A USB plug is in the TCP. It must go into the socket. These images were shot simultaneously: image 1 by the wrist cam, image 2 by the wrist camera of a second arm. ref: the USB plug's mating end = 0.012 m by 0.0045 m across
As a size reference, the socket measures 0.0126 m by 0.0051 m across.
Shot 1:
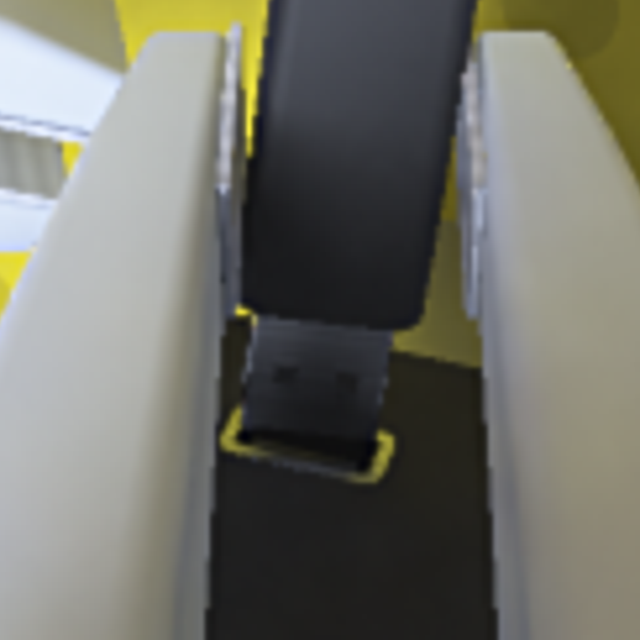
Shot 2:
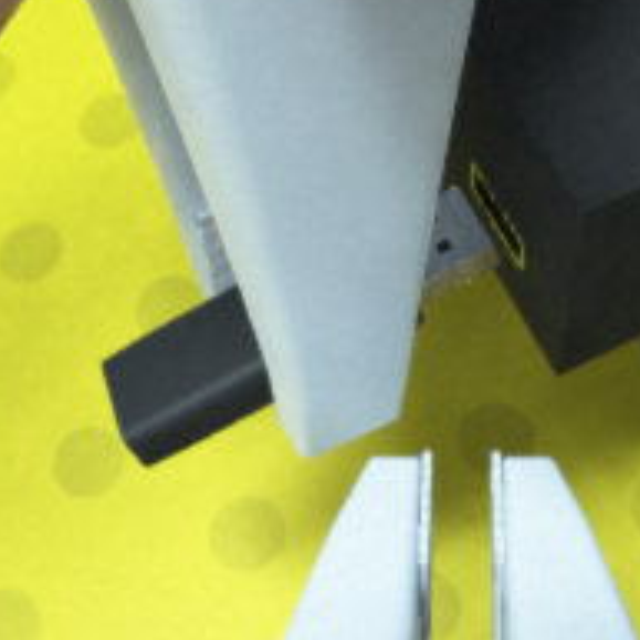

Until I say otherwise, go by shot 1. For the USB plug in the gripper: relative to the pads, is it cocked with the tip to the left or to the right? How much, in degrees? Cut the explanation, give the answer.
left, 8°
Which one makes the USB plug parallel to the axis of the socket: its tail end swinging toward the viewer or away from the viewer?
toward
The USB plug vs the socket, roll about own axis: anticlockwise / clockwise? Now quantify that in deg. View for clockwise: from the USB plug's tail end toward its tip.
anticlockwise, 16°
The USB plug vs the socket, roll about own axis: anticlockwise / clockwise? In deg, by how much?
anticlockwise, 16°
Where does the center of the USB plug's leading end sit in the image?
[307, 421]
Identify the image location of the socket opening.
[307, 442]
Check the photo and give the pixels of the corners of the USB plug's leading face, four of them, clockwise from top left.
[240, 401], [374, 416], [375, 442], [239, 427]
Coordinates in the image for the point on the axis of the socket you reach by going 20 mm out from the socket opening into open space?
[320, 259]
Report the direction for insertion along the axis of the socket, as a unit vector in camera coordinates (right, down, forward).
[-0.07, 0.88, 0.46]
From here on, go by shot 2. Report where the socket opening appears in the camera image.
[497, 215]
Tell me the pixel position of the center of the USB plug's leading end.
[480, 223]
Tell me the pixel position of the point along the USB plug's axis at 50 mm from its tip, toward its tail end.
[141, 404]
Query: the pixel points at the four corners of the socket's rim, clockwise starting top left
[474, 167], [521, 244], [519, 263], [474, 188]
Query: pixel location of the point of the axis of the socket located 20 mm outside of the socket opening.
[356, 280]
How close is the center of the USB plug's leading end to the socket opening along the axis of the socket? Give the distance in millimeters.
2.4 mm
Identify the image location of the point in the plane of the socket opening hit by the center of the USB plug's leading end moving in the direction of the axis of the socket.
[497, 215]
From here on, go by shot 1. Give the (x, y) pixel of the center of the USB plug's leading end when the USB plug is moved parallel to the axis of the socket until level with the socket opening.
[306, 442]
